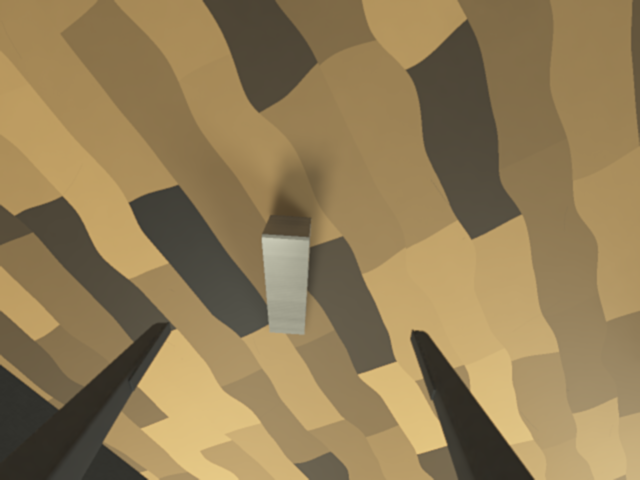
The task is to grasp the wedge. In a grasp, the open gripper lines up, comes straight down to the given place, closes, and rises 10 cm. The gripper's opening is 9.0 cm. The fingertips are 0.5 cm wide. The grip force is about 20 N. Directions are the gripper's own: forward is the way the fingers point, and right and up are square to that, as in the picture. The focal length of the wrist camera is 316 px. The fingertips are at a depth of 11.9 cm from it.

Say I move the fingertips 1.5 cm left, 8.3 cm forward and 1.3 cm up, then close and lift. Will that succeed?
No.
